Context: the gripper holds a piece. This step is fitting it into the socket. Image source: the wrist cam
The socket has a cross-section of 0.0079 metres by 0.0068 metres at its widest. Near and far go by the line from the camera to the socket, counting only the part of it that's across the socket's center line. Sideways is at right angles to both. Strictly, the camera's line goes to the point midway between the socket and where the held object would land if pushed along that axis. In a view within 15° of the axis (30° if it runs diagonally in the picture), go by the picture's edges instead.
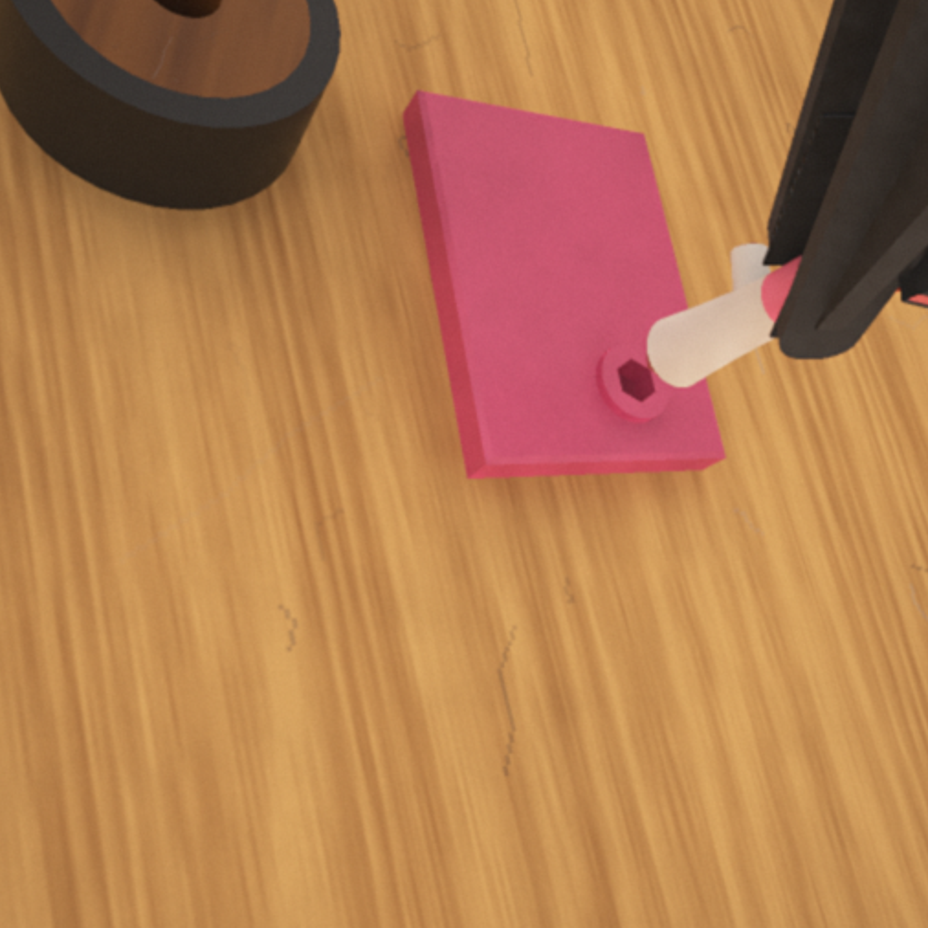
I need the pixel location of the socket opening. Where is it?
[636, 380]
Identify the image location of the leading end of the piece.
[657, 361]
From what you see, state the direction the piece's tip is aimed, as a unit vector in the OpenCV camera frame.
[-0.47, 0.18, 0.86]
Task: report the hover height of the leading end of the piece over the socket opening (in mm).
10.5
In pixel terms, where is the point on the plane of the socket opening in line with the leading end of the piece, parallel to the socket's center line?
[618, 388]
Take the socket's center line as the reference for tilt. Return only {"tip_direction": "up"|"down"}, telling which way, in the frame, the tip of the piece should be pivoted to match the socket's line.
{"tip_direction": "down"}
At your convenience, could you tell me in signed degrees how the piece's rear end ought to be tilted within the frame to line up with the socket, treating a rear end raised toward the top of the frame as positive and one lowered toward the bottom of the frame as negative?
+6.0°
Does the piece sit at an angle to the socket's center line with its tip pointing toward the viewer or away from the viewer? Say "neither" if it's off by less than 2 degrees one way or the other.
away
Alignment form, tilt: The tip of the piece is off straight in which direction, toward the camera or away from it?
The tip is off straight by 5.5° away from the camera.
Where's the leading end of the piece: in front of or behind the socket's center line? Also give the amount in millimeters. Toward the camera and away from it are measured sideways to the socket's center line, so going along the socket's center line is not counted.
4.2 mm in front
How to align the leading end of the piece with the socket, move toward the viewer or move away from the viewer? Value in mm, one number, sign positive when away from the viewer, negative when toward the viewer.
+4.2
